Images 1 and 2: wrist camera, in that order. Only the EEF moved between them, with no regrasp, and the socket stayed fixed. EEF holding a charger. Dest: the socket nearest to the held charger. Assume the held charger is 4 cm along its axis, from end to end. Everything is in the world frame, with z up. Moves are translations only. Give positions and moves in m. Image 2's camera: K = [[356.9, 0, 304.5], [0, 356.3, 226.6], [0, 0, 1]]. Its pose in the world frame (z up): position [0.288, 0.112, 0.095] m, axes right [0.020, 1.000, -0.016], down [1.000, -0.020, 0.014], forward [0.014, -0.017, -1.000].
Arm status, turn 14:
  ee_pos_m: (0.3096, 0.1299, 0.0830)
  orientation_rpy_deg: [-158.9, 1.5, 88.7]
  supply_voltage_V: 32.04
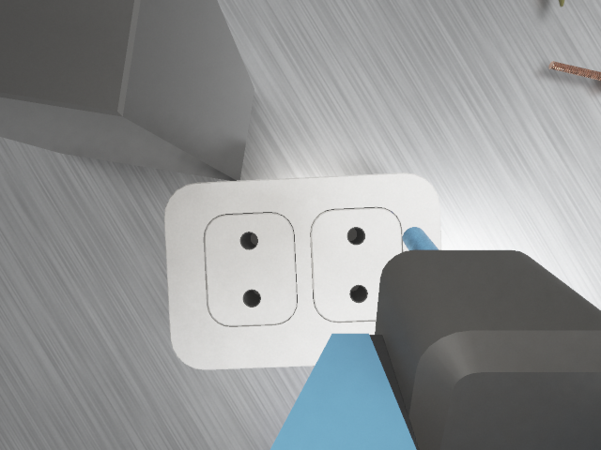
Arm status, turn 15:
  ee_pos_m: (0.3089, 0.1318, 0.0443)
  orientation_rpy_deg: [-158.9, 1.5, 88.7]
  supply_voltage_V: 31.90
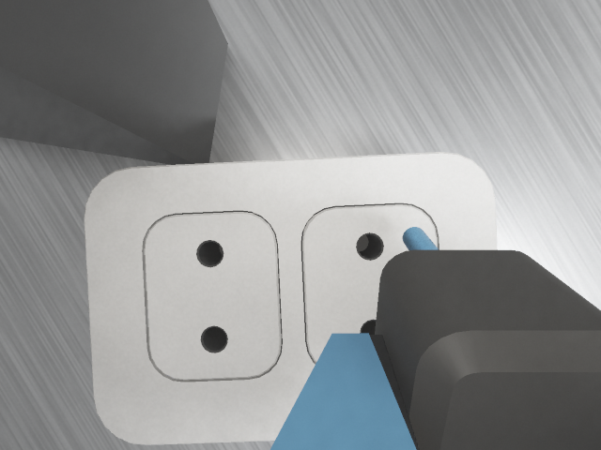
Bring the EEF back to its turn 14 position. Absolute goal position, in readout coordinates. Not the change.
(0.3096, 0.1299, 0.0830)
